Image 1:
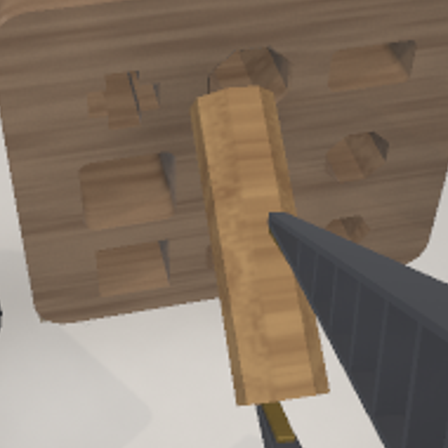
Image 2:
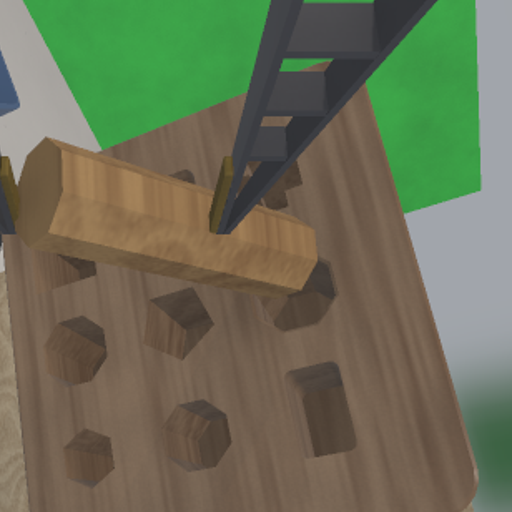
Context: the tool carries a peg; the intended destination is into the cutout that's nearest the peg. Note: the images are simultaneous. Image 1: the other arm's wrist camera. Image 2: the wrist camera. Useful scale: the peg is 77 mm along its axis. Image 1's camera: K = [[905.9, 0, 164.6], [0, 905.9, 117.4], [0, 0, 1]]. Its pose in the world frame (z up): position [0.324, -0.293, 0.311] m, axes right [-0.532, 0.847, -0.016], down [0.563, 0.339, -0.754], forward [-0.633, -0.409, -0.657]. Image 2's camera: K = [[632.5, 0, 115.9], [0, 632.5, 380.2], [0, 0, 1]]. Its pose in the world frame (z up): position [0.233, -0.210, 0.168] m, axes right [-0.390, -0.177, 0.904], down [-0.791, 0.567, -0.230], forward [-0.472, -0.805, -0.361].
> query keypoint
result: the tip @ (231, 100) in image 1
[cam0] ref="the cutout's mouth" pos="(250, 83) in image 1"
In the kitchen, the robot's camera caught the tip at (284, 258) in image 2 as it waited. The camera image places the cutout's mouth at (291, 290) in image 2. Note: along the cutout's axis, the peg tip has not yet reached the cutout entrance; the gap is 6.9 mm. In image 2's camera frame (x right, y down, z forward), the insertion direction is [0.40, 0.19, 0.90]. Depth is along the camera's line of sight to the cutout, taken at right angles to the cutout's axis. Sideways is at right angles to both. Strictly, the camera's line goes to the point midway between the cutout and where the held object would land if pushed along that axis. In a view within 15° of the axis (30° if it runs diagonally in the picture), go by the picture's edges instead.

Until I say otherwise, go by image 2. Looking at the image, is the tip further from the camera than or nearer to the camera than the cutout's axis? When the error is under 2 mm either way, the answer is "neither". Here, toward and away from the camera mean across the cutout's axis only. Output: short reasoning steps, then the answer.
Image 2: tip at (284, 258), cutout at (291, 290)
Image 1: tip at (231, 100), cutout at (250, 83)
Let g be the gap along the axis, d the offset away from image 2's camera, and s the offset to the right in image 2
s ≈ 2.1 mm
In image 2 it looks 8.8 mm out along the axis: 0.35 g + 0.94 d - 0.01 s = 8.8
In image 1 it looks 2.3 mm out along the axis: 0.67 g - 0.12 d - 0.73 s = 2.3
Solving: g = 6.9 mm, d = 6.8 mm
=> further
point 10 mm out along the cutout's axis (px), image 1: (260, 106)
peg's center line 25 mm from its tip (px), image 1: (246, 191)
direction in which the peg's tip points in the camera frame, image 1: [-0.14, -0.95, 0.29]
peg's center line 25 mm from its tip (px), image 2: (219, 240)
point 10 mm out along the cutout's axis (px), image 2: (285, 278)
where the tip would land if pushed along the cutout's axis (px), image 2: (288, 266)
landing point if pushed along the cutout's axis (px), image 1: (224, 84)
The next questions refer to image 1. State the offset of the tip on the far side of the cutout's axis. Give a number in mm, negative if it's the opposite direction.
-3.0
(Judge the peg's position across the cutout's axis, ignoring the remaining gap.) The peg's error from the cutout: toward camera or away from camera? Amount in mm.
Toward camera, 3.0 mm.
